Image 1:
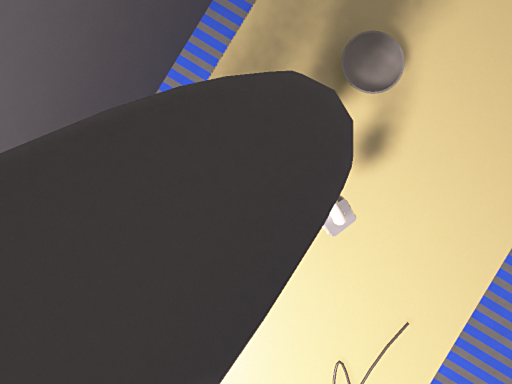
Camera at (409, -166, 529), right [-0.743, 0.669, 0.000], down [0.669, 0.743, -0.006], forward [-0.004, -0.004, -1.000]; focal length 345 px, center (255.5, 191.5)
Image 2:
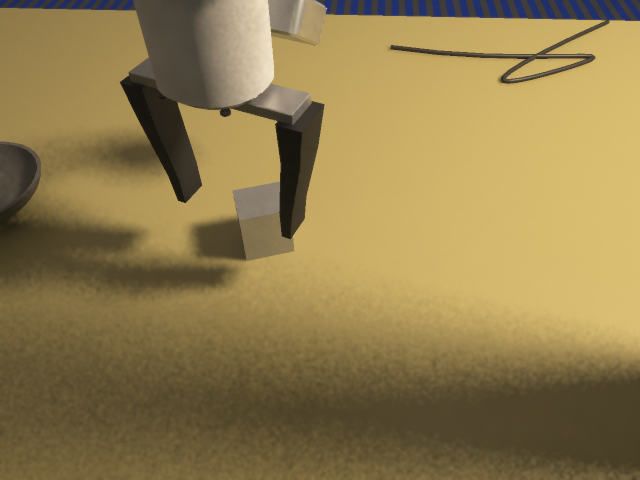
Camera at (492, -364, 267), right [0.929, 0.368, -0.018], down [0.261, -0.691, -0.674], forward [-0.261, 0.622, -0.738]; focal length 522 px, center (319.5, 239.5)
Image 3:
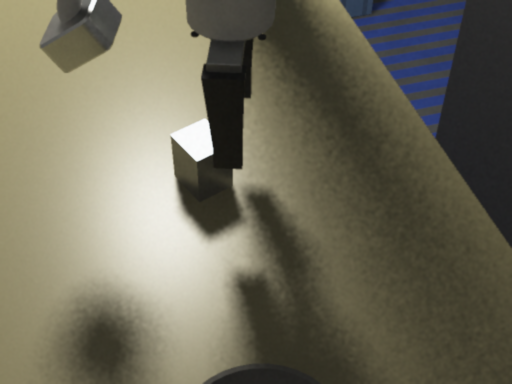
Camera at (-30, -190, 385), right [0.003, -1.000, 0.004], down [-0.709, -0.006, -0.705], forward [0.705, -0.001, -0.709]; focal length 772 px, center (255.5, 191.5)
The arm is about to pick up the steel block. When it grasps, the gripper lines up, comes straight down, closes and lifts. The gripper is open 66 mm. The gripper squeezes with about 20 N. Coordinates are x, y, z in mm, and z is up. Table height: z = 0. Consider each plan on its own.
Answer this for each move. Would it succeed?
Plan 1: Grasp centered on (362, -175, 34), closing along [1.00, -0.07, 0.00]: No
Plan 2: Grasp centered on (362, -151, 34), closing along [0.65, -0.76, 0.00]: Yes
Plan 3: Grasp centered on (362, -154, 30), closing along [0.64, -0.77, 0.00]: Yes
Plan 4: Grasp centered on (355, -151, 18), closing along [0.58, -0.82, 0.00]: Yes
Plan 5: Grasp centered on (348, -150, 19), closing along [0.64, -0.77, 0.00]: Yes
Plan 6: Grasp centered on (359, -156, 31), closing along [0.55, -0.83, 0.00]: Yes
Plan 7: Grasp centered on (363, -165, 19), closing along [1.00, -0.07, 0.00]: No
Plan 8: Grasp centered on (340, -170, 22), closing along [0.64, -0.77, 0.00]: No
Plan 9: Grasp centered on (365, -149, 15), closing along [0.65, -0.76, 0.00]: Yes
